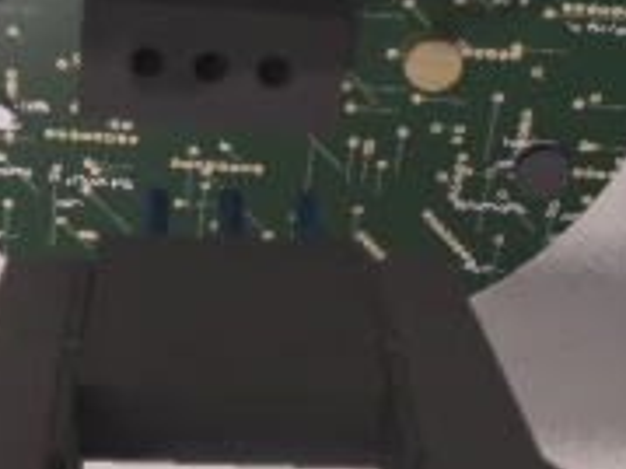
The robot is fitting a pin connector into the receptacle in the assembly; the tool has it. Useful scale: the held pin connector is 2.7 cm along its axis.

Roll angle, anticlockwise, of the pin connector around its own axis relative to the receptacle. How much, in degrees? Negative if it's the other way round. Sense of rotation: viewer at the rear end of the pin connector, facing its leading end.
5

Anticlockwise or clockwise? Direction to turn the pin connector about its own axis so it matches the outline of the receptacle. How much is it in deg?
Clockwise, 5°

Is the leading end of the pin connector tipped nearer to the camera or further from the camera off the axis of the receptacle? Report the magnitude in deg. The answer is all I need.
Nearer, 1°

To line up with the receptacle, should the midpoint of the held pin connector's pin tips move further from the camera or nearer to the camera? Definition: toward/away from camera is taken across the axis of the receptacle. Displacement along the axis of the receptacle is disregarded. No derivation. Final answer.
Nearer

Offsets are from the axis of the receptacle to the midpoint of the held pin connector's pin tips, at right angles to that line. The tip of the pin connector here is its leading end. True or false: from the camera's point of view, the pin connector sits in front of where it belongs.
False

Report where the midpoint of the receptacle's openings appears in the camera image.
x=211, y=69

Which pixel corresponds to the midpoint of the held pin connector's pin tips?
x=230, y=200

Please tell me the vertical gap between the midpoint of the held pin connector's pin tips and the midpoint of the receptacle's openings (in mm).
19 mm

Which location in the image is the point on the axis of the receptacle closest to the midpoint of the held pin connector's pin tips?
x=214, y=167
